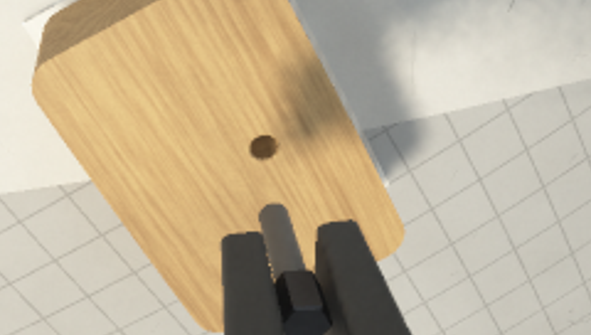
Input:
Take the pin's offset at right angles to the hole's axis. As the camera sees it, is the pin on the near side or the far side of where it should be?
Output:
the far side
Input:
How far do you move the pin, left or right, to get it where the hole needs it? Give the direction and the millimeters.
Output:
2.0 mm right
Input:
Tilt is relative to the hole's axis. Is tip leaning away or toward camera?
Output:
away
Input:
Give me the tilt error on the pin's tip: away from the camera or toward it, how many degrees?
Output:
Away from the camera, 2°
